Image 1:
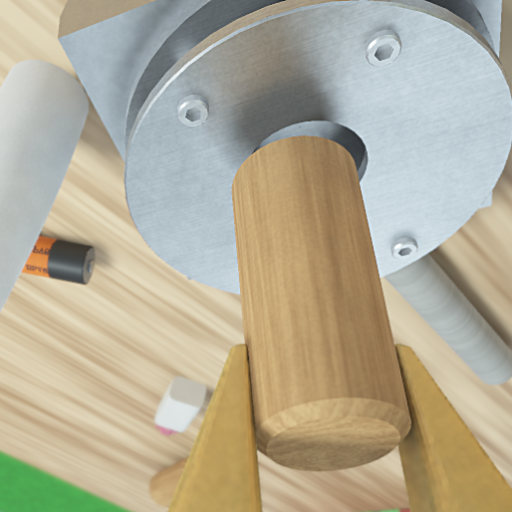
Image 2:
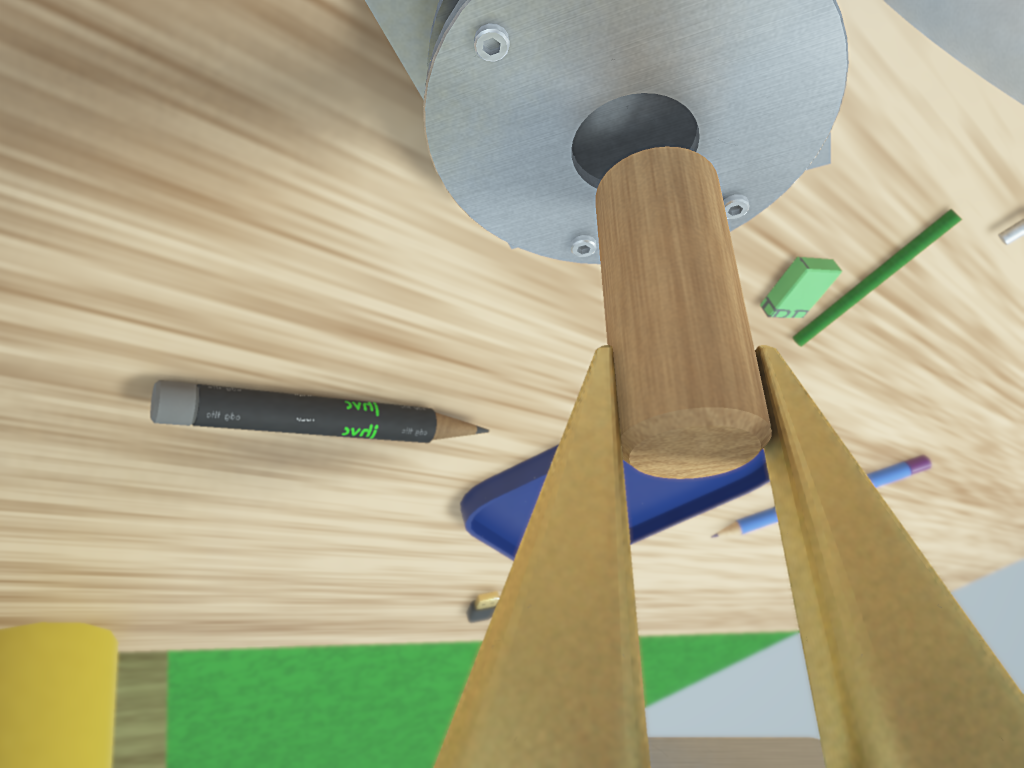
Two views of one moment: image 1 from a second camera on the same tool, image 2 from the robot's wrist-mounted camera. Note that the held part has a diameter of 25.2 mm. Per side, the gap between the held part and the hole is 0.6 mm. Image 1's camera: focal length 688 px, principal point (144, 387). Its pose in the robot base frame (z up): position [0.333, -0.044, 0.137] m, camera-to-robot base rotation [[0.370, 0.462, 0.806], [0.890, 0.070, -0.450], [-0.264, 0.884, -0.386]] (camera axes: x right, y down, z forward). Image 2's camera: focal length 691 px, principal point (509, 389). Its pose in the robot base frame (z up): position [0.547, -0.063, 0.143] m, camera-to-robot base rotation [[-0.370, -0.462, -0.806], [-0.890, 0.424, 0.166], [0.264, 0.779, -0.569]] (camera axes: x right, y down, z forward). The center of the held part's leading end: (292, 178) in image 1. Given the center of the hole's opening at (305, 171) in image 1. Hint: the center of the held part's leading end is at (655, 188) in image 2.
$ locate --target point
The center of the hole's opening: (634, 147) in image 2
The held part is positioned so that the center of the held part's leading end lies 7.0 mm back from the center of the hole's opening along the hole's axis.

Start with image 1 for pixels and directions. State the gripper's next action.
Shift the held part 2.8 mm right and 5.6 mm to the far side. Then guide it straight in.
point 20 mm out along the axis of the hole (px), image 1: (316, 241)
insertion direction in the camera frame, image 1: [0.00, -0.87, 0.50]
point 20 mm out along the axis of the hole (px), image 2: (643, 219)
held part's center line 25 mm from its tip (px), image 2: (669, 282)
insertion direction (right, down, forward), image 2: [0.00, -0.87, 0.50]
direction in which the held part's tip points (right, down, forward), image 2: [0.00, -0.87, 0.50]
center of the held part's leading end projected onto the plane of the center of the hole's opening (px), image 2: (651, 164)
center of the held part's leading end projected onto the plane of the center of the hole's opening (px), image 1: (288, 155)
